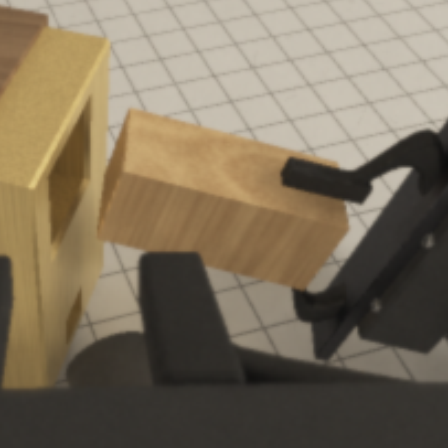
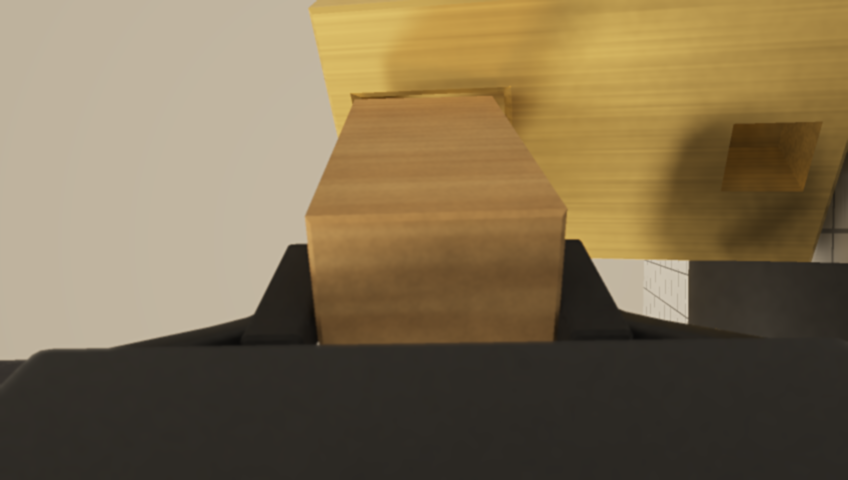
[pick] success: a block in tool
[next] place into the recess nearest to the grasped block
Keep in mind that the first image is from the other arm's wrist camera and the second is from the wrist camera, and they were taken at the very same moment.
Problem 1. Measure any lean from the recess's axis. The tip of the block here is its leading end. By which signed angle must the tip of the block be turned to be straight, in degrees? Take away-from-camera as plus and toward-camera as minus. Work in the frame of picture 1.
+18.3°
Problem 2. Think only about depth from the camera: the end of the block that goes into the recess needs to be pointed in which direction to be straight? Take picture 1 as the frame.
Away from the camera
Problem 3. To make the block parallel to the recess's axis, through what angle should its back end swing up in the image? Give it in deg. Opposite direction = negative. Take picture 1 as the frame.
0.9
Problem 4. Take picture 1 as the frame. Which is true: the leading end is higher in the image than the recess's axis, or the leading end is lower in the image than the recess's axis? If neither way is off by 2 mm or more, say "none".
higher
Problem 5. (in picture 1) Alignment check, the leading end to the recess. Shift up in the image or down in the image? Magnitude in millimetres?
down, 4.9 mm
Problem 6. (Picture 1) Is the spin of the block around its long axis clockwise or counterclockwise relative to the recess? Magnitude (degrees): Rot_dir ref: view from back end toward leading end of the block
clockwise, 4.7°
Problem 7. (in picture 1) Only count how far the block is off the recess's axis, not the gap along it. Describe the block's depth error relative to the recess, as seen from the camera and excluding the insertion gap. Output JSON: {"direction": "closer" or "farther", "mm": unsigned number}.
{"direction": "farther", "mm": 4.4}
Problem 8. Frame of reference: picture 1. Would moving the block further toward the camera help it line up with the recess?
Yes
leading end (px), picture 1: (112, 173)
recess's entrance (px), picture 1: (71, 178)
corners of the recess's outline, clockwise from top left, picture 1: (89, 101), (88, 180), (54, 253), (50, 176)
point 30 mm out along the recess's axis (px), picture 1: (159, 199)
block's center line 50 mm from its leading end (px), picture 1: (254, 209)
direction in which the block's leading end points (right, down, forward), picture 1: [-0.97, -0.24, -0.08]
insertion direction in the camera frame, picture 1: [-0.94, -0.25, 0.23]
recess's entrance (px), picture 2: (437, 162)
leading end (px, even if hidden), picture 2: (424, 163)
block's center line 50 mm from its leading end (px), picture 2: (431, 249)
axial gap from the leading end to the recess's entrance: 12.0 mm
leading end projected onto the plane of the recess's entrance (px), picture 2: (433, 140)
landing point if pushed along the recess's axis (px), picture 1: (77, 165)
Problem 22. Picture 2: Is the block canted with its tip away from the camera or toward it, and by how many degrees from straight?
Tip away from the camera, 16.7°
